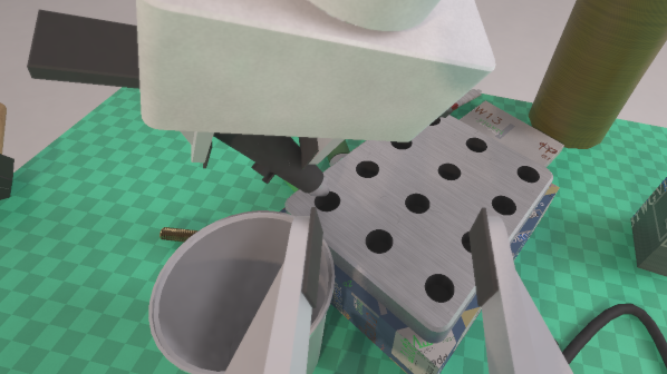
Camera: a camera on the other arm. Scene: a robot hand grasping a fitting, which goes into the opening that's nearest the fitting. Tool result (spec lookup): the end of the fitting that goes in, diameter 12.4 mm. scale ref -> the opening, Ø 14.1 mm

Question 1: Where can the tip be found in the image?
x=325, y=191
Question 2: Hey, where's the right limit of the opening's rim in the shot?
x=340, y=199
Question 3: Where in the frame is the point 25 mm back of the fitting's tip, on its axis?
x=295, y=167
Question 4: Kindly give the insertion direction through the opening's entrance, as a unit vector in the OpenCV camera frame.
[-0.09, 0.72, 0.69]
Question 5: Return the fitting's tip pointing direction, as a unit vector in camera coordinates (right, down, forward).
[0.45, 0.57, 0.69]
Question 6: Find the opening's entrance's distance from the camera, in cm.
21.5 cm
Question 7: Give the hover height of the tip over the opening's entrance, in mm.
4.3
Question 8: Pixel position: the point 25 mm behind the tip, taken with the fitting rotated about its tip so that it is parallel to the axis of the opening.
x=322, y=159
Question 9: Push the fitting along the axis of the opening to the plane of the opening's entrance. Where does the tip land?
x=325, y=196
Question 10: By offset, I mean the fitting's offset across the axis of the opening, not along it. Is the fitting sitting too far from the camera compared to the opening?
Yes
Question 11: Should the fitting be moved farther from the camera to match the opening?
No
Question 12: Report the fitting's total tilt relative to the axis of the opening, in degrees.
32
